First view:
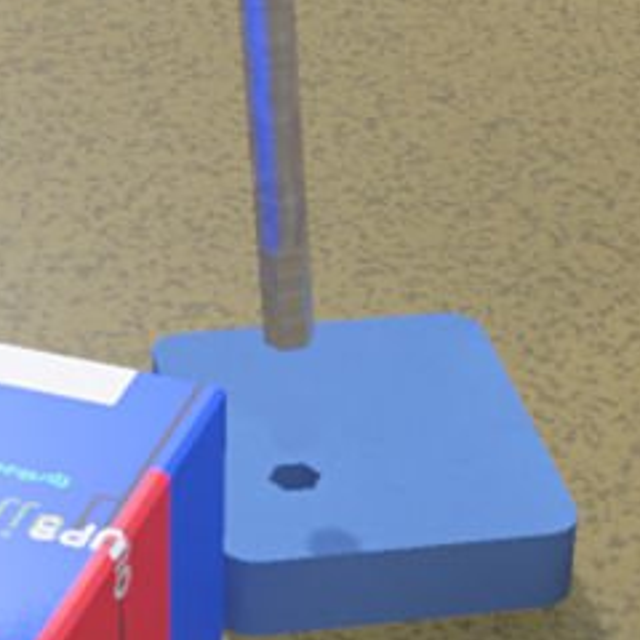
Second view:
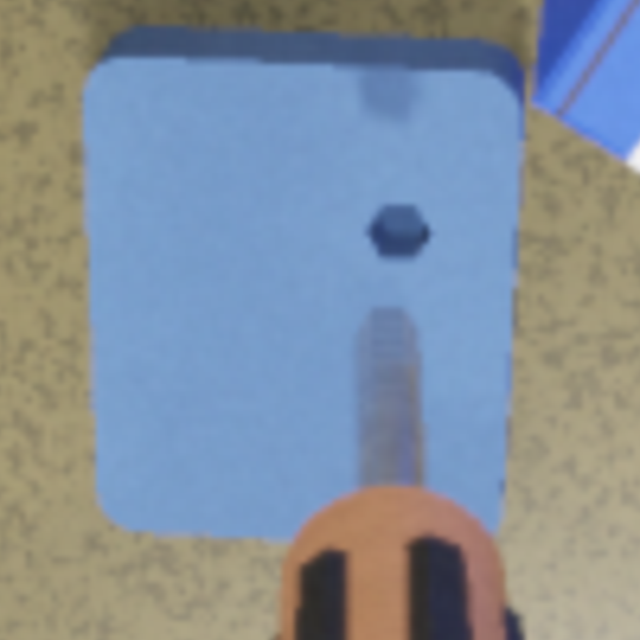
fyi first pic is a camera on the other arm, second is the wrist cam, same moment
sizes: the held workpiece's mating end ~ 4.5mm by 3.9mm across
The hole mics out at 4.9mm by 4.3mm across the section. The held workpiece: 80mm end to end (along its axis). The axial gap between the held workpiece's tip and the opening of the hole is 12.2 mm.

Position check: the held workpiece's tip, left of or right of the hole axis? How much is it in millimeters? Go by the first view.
Left, 1 mm
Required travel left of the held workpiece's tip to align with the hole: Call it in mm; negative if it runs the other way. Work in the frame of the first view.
-1
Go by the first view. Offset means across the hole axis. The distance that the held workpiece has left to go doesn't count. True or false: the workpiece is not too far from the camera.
False
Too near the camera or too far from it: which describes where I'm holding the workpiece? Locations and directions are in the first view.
Too far from it.
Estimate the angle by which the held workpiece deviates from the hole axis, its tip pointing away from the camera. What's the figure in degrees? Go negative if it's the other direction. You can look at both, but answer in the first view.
+1
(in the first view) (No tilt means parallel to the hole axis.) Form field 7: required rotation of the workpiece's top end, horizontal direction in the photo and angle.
Right, 5°
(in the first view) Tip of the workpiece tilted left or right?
Right
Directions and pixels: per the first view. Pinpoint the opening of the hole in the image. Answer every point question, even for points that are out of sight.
[294, 476]
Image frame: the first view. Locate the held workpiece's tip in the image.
[289, 340]
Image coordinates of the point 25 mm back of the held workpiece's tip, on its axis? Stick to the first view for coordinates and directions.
[271, 72]
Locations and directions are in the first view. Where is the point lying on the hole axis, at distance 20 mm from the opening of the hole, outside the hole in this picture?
[301, 275]
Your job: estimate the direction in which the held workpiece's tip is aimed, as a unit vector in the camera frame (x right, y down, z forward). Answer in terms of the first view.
[0.03, 0.77, 0.64]
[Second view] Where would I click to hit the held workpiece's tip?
[387, 330]
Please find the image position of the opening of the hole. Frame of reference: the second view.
[398, 232]
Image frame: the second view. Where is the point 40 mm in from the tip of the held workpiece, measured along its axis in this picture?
[393, 603]
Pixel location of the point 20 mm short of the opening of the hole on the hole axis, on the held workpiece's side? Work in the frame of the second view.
[376, 338]
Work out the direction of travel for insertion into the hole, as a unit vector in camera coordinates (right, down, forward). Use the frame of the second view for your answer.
[0.09, -0.51, 0.86]
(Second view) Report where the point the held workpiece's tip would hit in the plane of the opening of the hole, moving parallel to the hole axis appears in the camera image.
[401, 266]
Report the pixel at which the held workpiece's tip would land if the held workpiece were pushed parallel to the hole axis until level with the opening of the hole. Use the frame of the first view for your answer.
[285, 460]
